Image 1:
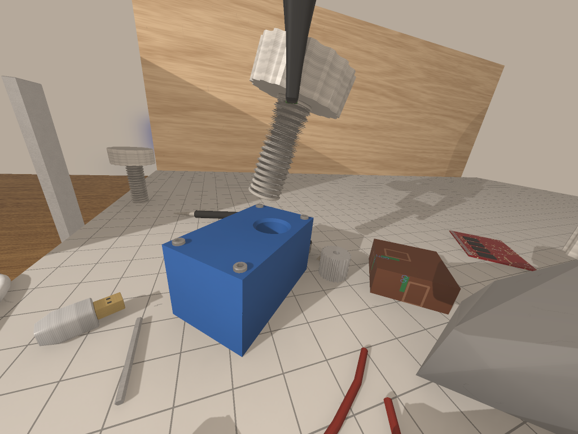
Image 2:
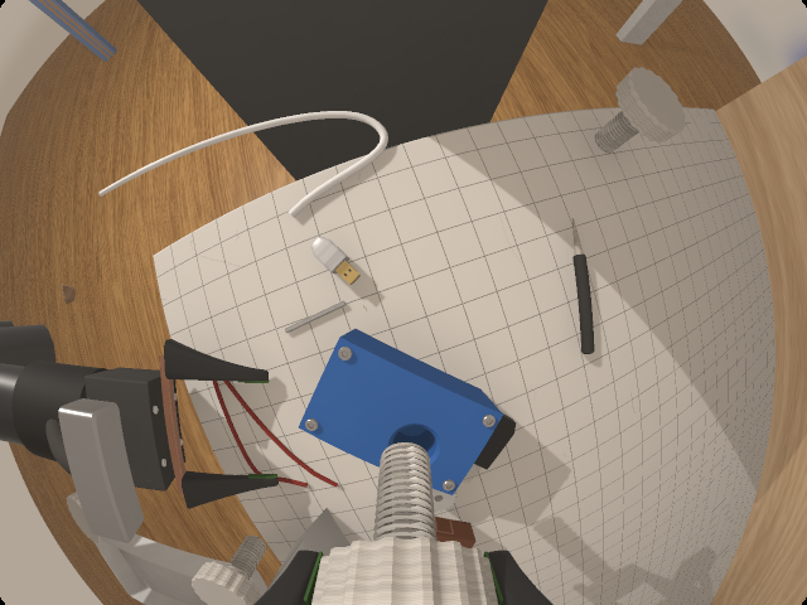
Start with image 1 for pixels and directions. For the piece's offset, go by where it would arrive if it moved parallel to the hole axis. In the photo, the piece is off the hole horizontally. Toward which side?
The left side

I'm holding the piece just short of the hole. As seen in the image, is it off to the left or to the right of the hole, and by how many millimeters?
To the left, 6.2 mm

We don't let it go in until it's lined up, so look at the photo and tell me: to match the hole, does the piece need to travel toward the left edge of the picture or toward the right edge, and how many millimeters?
Toward the right edge, 6.2 mm

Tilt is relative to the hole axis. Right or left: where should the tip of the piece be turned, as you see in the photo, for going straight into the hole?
right

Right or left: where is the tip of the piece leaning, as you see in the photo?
left

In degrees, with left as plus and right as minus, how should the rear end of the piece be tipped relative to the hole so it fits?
+16°

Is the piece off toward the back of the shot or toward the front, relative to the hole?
Toward the front

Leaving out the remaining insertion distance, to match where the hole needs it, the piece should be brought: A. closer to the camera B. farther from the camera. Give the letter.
B
